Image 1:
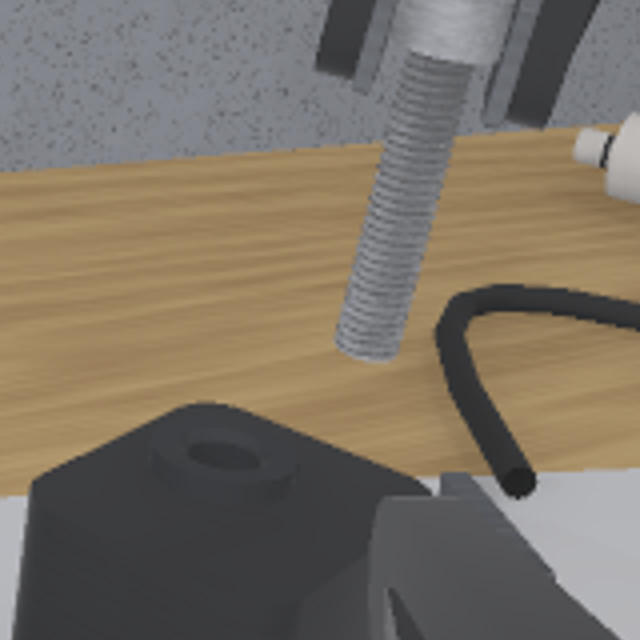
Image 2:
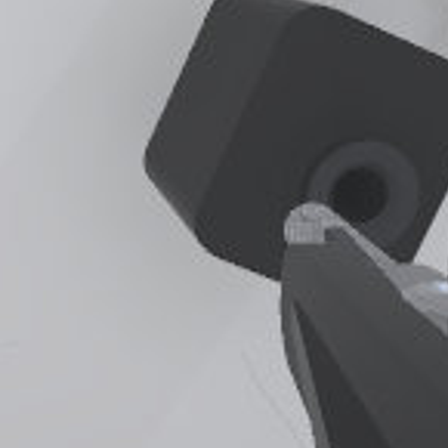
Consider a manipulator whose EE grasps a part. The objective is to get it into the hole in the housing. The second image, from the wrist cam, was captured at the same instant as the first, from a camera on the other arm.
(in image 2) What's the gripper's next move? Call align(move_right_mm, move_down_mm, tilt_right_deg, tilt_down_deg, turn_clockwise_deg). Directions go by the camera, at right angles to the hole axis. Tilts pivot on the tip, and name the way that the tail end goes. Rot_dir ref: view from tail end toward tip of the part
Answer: align(14.5, 0.4, 3, 2, 0)
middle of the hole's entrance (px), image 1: [225, 448]
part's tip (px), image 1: [365, 348]
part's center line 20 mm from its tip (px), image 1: [405, 193]
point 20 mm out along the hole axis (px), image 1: [249, 300]
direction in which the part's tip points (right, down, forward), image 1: [-0.15, 0.90, 0.42]
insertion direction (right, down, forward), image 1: [-0.10, 0.92, 0.38]
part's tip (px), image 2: [310, 228]
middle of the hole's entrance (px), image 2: [363, 197]
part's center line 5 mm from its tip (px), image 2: [320, 237]
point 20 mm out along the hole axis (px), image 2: [417, 234]
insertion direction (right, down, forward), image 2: [-0.10, -0.21, 0.97]
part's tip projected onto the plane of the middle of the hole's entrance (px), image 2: [274, 197]
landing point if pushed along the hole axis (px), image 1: [340, 474]

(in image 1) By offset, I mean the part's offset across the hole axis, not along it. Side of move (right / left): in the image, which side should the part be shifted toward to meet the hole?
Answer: Left

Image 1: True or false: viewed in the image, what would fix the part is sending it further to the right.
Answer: False
